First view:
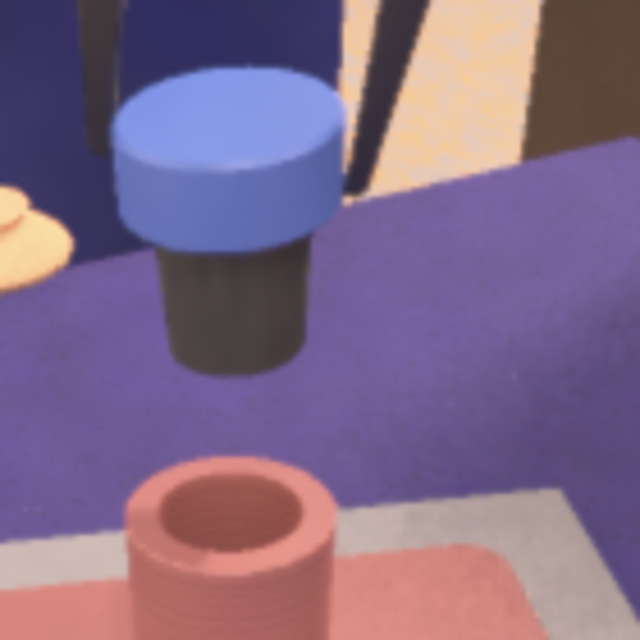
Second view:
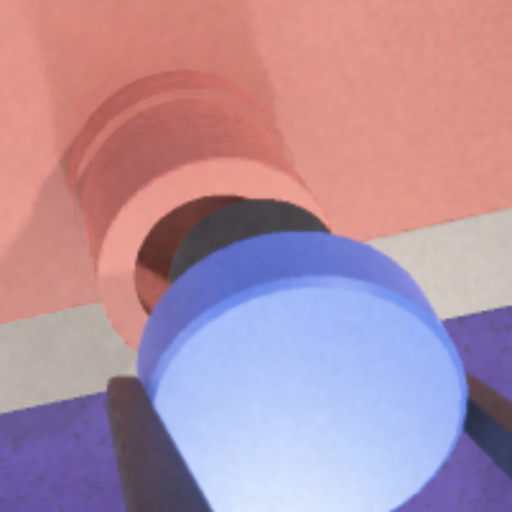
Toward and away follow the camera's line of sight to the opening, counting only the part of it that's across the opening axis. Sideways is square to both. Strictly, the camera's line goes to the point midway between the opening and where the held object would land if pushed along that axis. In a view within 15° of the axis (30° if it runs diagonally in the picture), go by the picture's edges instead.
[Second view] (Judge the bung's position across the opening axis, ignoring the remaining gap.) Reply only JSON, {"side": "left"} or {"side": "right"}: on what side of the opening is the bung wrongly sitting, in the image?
{"side": "right"}
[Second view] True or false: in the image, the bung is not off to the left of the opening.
True
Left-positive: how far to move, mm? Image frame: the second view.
5 mm
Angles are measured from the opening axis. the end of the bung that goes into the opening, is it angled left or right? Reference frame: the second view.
right
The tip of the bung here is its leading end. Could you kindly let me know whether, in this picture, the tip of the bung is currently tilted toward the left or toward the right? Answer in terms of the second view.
The tip is tilted toward the right.
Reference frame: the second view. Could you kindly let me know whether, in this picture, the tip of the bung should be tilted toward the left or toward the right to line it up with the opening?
The tip should be tilted toward the left.
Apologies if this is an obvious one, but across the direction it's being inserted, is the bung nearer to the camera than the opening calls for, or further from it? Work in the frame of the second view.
nearer
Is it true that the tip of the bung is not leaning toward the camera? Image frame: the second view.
No
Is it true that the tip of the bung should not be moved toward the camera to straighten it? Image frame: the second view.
Yes
